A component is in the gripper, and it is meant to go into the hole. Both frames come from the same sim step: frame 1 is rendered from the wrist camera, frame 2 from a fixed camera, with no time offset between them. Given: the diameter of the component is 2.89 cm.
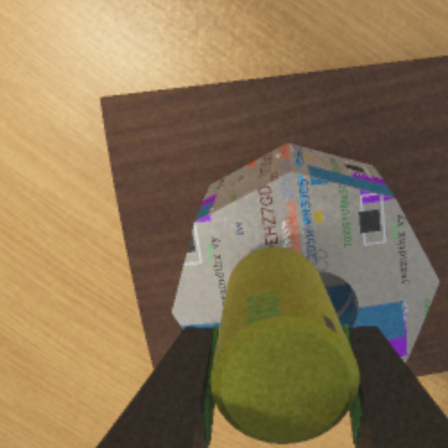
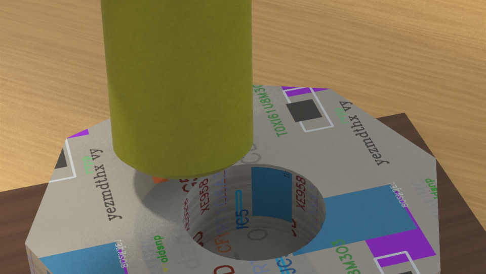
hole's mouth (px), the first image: (313, 311)
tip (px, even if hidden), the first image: (274, 291)
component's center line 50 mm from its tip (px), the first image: (281, 353)
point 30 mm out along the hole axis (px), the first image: (319, 360)
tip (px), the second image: (183, 148)
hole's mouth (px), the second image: (253, 209)
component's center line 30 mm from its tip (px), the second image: (176, 11)
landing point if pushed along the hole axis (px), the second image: (186, 180)
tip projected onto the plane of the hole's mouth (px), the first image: (274, 279)
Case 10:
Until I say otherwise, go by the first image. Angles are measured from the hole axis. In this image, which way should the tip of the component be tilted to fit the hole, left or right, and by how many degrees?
Right, 2.6 degrees
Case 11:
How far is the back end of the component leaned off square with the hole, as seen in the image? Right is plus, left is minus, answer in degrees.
2.6°
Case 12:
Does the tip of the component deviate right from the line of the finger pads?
no
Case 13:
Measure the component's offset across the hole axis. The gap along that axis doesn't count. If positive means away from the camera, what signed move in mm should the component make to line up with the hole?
+13 mm
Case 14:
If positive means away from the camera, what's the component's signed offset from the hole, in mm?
-13 mm
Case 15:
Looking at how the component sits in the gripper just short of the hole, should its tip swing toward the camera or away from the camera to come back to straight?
Its tip should swing 9.8° toward the camera.
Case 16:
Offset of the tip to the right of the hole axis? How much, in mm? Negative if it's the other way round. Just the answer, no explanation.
-12
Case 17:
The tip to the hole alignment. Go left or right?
right
